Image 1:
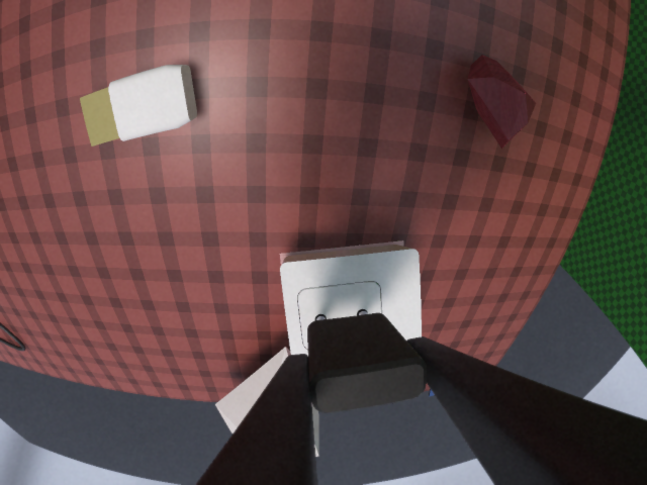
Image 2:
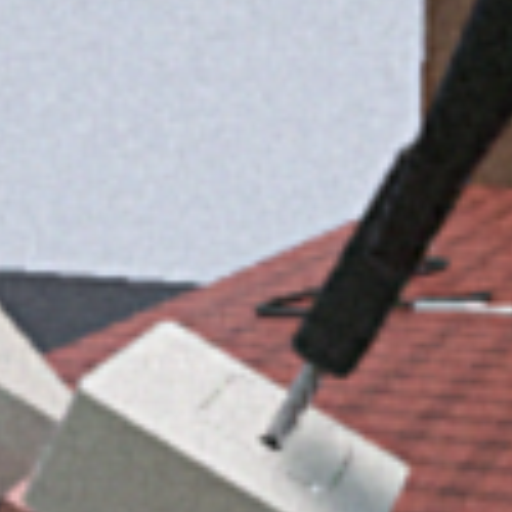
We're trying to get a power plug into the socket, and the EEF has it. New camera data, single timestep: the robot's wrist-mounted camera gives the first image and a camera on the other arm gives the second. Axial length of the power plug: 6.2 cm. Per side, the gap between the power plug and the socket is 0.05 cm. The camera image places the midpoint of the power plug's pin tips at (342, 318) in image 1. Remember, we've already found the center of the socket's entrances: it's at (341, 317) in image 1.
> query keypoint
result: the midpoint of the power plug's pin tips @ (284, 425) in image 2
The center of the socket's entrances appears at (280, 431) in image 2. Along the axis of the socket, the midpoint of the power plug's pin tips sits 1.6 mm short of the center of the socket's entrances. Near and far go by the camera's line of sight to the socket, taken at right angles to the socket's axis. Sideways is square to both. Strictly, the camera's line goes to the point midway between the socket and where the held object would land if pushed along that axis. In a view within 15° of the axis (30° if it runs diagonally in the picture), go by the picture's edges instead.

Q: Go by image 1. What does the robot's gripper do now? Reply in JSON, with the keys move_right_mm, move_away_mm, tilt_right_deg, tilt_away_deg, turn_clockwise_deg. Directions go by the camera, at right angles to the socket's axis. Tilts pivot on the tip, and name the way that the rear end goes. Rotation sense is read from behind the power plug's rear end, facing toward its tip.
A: {"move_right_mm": -0.1, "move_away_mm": 0.0, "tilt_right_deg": 0, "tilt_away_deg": 0, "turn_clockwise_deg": 0}
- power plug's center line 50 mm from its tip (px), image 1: (363, 369)
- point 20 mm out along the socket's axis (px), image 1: (348, 332)
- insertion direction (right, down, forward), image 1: [-0.07, -0.07, 1.00]
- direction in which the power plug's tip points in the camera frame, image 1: [-0.07, -0.07, 1.00]
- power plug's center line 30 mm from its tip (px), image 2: (357, 299)
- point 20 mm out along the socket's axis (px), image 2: (328, 349)
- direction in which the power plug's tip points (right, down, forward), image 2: [-0.49, 0.79, 0.38]
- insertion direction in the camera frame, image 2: [-0.49, 0.79, 0.38]
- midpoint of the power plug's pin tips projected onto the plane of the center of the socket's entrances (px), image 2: (280, 431)
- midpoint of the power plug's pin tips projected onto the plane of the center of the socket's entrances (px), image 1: (341, 316)
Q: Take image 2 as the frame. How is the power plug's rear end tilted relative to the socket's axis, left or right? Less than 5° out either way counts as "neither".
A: neither
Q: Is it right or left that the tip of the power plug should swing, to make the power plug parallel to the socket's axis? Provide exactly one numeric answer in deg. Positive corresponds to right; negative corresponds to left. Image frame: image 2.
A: 0
